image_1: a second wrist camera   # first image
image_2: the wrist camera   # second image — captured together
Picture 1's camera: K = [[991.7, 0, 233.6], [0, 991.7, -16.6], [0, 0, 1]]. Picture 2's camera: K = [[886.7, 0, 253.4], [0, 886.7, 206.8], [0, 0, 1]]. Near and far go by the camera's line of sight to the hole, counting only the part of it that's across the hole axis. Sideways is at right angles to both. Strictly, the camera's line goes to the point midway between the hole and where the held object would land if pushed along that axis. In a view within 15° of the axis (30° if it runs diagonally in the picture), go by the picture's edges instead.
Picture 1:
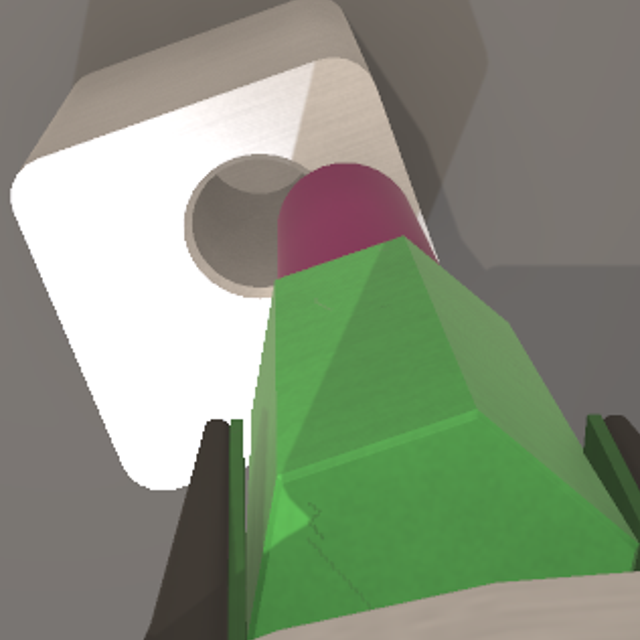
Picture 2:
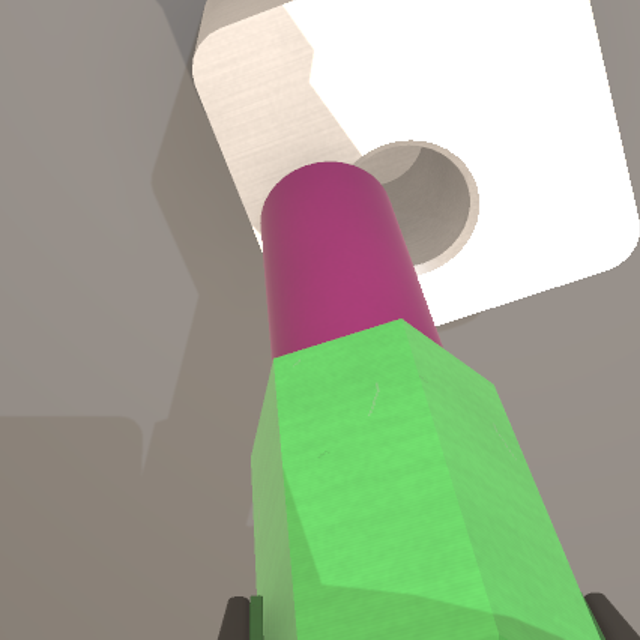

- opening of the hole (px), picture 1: [260, 227]
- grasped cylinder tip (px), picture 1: [346, 230]
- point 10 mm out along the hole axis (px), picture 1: [260, 251]
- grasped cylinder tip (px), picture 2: [326, 221]
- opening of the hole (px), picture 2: [405, 210]
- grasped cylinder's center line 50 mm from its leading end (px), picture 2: [365, 402]
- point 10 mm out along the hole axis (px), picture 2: [415, 232]
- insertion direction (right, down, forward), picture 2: [-0.02, -0.37, 0.93]
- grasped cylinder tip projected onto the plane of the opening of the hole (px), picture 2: [324, 215]
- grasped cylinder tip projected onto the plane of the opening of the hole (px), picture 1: [344, 223]
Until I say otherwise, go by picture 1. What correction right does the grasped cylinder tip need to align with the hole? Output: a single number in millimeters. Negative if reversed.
-15.1
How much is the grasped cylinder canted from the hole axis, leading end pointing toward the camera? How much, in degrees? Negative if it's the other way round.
-7
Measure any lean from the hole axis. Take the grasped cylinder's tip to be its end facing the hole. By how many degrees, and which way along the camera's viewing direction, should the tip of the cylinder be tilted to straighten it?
7° toward the camera
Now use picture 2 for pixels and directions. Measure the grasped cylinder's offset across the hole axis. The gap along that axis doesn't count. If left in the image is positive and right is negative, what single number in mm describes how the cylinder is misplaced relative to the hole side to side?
+14.5 mm
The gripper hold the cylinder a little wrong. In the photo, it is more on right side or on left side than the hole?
Left side
